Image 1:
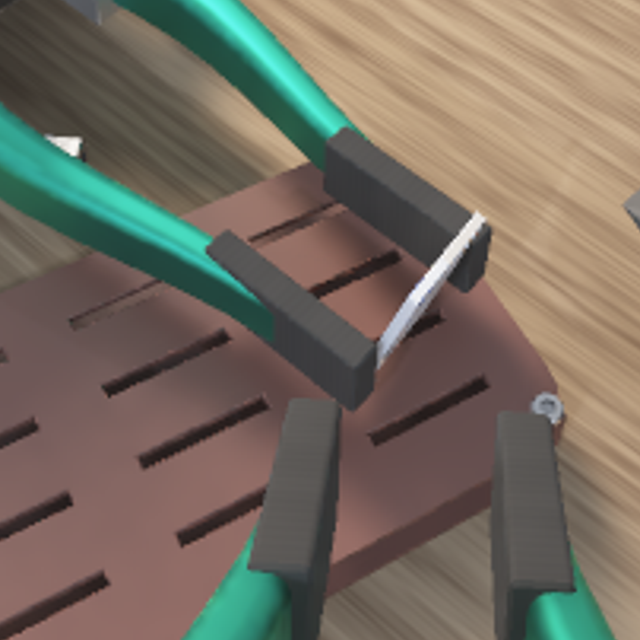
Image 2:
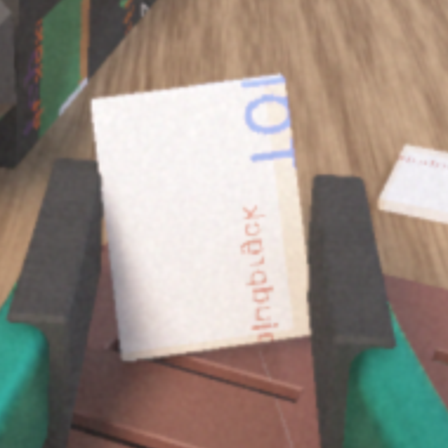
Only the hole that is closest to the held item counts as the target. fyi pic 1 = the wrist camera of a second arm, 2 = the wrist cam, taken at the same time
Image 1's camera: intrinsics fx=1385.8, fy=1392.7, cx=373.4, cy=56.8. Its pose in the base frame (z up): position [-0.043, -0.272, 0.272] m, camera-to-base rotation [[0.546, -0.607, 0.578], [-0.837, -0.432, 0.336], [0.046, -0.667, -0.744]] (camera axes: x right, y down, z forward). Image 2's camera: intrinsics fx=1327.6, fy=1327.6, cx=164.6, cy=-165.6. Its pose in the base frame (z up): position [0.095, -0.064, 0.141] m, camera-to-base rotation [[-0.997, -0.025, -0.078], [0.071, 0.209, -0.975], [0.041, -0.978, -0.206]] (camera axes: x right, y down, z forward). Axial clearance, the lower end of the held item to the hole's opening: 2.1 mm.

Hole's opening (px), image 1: (386, 341)
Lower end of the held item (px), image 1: (387, 347)
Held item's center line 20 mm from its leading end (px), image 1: (424, 292)
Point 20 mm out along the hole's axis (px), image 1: (392, 283)
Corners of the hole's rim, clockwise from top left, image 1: (325, 363), (438, 308), (446, 319), (332, 375)
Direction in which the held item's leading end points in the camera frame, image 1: [-0.32, 0.63, 0.71]
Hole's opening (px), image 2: (202, 367)
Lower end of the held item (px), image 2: (218, 345)
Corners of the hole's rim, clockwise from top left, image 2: (115, 336), (302, 388), (295, 401), (106, 347)
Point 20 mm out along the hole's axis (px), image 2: (209, 218)
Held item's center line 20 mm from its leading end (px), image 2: (199, 184)
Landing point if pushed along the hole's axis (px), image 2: (217, 360)
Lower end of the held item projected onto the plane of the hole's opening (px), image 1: (387, 353)
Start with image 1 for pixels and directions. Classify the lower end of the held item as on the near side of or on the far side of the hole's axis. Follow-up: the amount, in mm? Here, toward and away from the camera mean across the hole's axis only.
3 mm to the near side
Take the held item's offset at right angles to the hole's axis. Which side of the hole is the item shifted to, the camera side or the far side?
The camera side, 3 mm.
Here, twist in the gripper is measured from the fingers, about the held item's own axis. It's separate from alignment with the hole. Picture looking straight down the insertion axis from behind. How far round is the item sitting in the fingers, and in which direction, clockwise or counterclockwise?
5.6° counterclockwise
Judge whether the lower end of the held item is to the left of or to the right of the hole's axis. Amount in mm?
0 mm
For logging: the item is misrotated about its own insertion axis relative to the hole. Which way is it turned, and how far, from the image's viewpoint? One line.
counterclockwise 26.2 degrees
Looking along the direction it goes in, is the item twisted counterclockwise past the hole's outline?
Yes.
